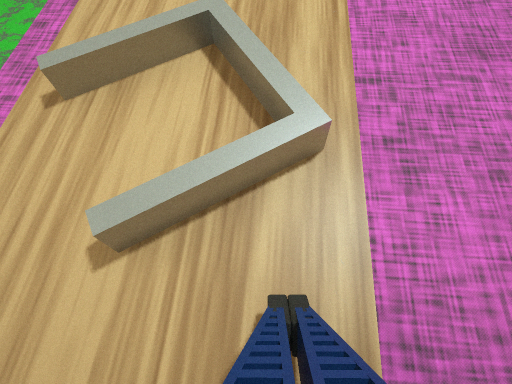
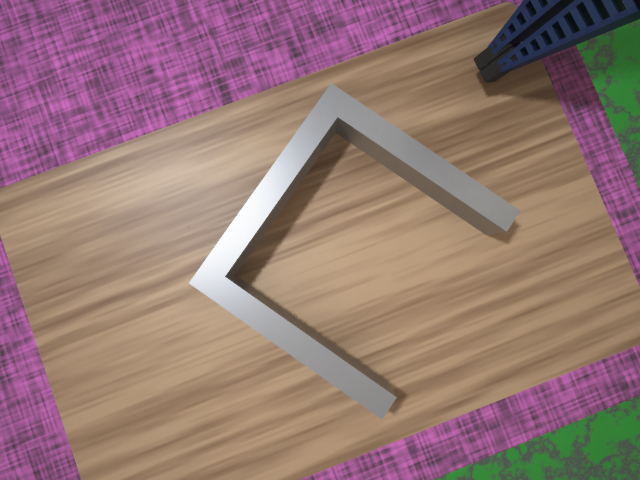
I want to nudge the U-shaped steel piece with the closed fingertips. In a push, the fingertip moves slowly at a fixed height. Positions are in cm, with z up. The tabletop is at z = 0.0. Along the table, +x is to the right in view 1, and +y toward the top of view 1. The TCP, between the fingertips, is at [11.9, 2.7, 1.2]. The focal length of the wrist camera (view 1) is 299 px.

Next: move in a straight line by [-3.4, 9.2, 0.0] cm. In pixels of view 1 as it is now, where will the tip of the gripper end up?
[224, 152]

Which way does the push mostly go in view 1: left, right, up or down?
up

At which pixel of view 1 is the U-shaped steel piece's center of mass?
[201, 91]

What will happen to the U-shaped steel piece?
It slides along with almost no turn.

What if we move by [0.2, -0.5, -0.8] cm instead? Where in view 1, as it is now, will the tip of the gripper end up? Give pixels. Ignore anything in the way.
[290, 322]

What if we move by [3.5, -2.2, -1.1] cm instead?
[362, 362]
